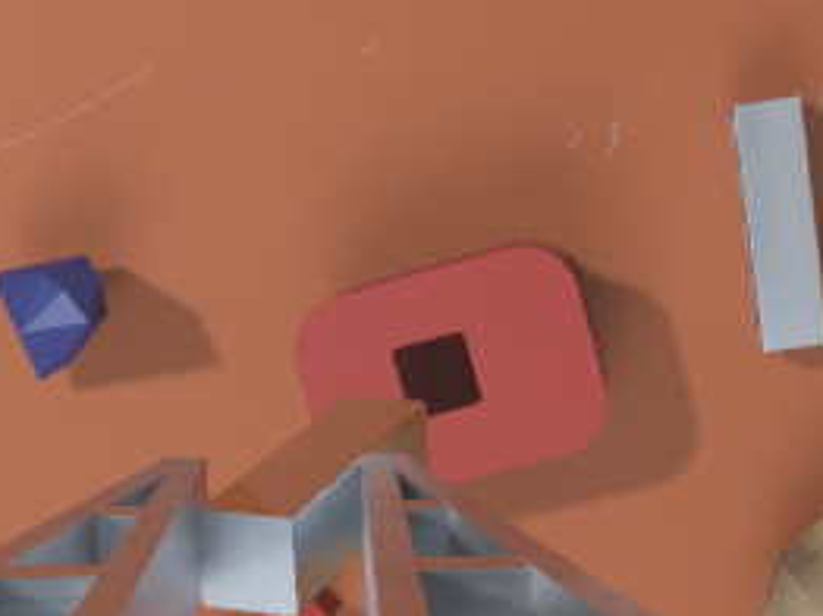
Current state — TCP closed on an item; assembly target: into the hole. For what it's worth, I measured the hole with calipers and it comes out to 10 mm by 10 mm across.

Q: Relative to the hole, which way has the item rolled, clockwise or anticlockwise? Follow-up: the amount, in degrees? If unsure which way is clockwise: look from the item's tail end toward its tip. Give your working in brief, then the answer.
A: Across its tip, its midline runs from [384, 398] to [388, 481]
Matched to the hole, that would run from [373, 399] to [399, 480]
So it's rolled about 15° clockwise
Answer: 15 degrees clockwise
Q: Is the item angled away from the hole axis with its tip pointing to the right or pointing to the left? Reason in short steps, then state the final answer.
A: Tip at [386, 440]
30 mm back along its center line: [258, 551]
If it were straight, that would be at [339, 504]
The difference has a component of 84.1 px to the left
At about 11.77 px/mm, that's 84.1 / 11.77 = 7.1 mm
Its tail end leans asin(7.1 / 30) = 14° that way, so its tip points to the right
Answer: Right
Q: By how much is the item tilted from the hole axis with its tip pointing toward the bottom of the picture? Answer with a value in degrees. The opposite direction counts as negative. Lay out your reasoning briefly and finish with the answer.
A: Tip at [386, 440]
30 mm back along its center line: [258, 551]
If it were straight, that would be at [339, 504]
The difference has a component of 53.0 px toward the bottom of the picture
At about 11.66 px/mm, that's 53.0 / 11.66 = 4.5 mm
Its tail end leans asin(4.5 / 30) = 9° that way, so its tip points toward the top of the picture
Answer: -9
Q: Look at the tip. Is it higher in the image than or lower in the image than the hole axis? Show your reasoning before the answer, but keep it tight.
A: Tip at [386, 440], hole at [436, 376]
Gap along the axis ≈ 52.1 mm
Pushed straight in, it lands at [437, 369]
Its miss has a component of 6.9 px toward the top of the picture
Scale that way ≈ 7.54 px/mm
Offset = 6.9 / 7.54 = 0.9 mm
Answer: Higher
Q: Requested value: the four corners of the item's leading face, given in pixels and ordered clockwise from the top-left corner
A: [343, 395], [426, 401], [429, 485], [348, 477]
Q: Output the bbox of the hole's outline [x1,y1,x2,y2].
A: [390, 330, 483, 422]
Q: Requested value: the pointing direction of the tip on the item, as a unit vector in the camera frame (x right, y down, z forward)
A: [0.36, -0.30, 0.88]
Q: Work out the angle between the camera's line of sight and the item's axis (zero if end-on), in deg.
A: 29
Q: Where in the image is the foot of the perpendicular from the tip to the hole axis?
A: [385, 449]
